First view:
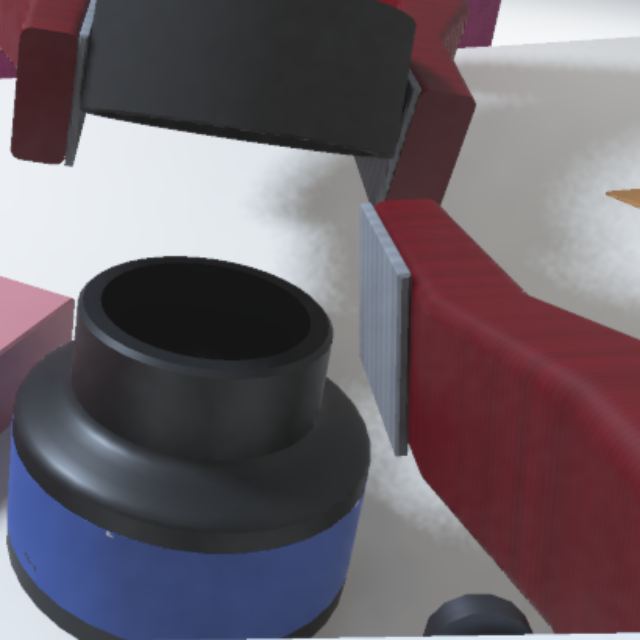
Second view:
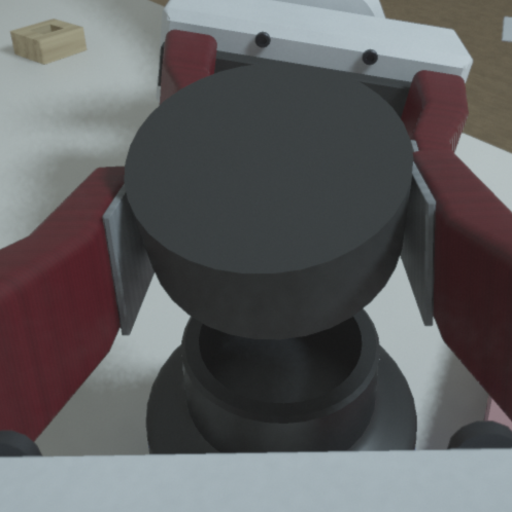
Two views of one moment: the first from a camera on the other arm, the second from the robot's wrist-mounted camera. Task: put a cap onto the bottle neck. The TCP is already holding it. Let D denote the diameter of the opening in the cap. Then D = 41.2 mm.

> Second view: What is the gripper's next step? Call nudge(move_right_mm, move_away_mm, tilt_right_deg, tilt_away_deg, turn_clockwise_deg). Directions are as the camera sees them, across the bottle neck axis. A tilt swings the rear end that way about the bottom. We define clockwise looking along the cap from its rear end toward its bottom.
nudge(1.0, 0.3, 3, 17, 0)

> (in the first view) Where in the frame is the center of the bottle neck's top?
(205, 306)

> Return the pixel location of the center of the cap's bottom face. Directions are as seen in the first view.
(234, 135)

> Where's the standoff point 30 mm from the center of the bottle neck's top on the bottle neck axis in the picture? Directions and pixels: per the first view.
(229, 121)

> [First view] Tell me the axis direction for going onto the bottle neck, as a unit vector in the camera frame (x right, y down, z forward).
[-0.09, 0.94, 0.34]

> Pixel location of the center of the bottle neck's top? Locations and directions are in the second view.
(280, 335)

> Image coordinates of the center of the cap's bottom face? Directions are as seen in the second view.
(274, 223)

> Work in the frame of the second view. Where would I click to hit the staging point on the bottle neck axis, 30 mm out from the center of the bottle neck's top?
(279, 212)

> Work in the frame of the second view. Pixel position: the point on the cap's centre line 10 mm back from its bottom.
(270, 187)

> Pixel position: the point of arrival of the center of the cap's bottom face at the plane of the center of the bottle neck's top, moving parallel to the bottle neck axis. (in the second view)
(275, 336)

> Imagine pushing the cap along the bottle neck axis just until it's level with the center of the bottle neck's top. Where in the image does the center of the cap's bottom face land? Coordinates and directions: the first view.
(211, 306)

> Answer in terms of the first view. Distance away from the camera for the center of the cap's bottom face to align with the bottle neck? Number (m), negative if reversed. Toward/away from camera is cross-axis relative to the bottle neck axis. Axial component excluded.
-0.0004
